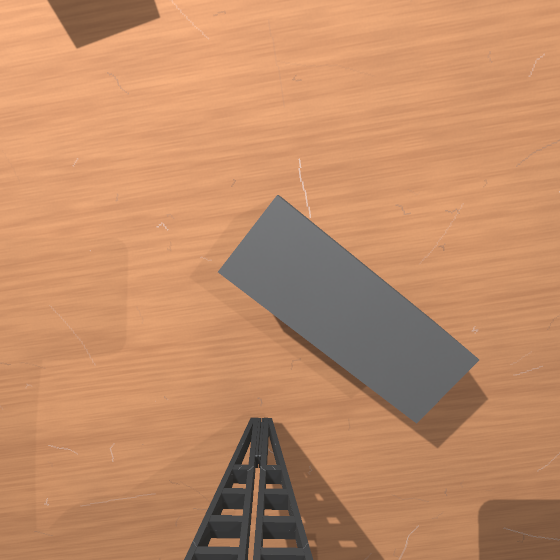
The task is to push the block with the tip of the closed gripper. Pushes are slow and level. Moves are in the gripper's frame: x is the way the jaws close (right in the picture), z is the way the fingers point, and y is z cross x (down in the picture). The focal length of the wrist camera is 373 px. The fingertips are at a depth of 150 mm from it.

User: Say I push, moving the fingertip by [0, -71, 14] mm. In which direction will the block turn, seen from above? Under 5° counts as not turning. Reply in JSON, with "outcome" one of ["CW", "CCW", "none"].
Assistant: {"outcome": "CW"}
